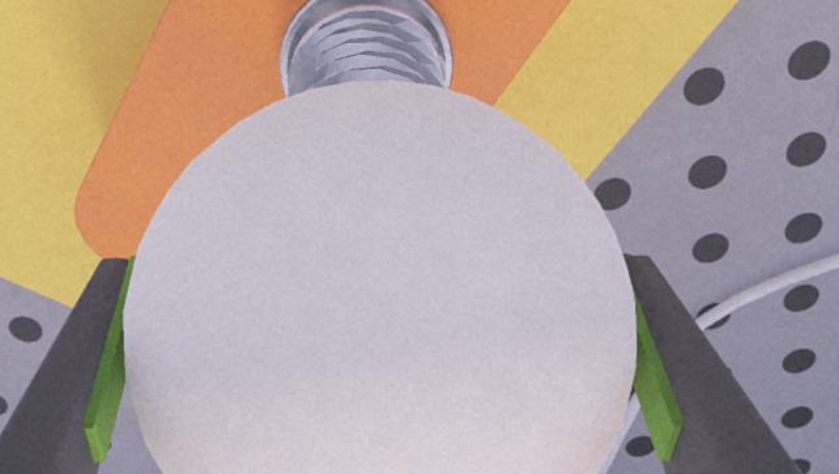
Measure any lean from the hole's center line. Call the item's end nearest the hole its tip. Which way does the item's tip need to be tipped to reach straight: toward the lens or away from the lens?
Away from the lens, by 7°.
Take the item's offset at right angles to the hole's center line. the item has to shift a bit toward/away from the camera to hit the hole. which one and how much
away, 1.2 mm
